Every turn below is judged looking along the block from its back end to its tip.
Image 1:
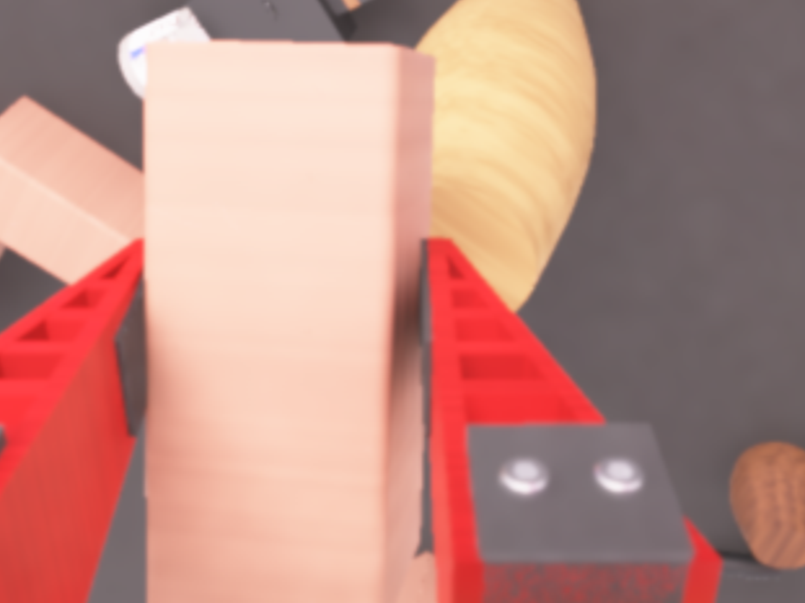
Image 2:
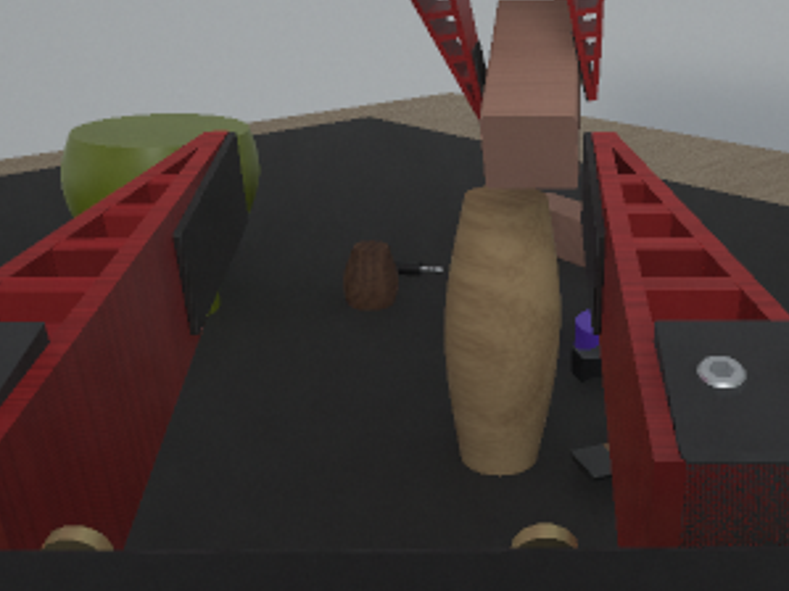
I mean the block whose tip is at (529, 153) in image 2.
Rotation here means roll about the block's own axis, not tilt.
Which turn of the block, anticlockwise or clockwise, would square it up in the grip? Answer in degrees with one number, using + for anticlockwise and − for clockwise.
-10
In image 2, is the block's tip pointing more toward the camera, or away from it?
toward
